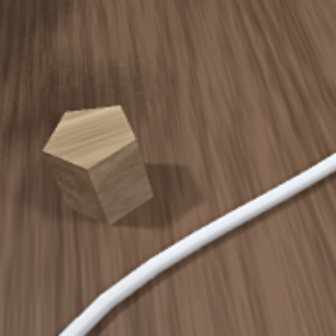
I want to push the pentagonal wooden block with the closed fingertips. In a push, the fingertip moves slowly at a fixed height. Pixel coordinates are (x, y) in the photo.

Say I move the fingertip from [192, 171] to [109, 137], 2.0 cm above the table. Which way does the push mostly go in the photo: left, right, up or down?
left

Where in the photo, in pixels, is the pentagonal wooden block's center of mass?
[101, 164]

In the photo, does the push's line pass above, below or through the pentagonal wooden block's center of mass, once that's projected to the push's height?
Above it

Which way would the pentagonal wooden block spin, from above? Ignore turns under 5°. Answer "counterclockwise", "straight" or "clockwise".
counterclockwise
